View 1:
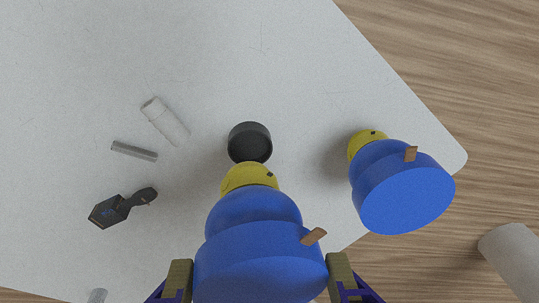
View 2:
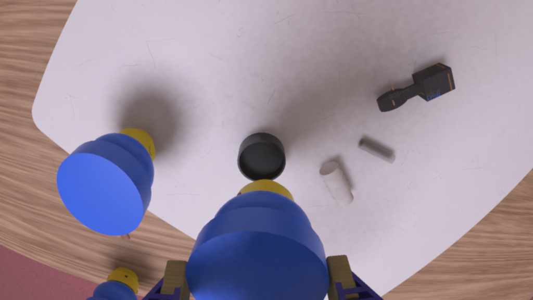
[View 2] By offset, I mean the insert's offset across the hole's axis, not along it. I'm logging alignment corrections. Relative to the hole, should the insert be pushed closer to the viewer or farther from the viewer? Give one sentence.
It should be pushed closer to the viewer.
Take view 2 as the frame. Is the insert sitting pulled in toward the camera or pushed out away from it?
Pushed out away from the camera, 4.4 mm.
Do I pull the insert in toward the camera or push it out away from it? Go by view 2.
Pull it in toward the camera, 4.4 mm.
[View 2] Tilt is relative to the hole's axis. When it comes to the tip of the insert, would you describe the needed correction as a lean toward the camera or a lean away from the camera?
Toward
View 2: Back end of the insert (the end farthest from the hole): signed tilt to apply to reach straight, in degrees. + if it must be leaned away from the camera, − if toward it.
5°
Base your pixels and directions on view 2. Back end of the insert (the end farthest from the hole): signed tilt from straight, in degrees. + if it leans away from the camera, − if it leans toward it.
-5°
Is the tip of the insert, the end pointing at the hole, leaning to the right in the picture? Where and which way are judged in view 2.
Yes
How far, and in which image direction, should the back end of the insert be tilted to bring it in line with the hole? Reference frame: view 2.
3° to the right
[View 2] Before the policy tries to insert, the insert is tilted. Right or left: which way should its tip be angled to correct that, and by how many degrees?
Left, 3 degrees
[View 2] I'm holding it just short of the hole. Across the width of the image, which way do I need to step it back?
To the left.
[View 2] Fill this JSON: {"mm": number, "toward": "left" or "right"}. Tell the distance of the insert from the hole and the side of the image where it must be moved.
{"mm": 2.6, "toward": "left"}
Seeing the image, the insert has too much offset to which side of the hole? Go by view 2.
The right
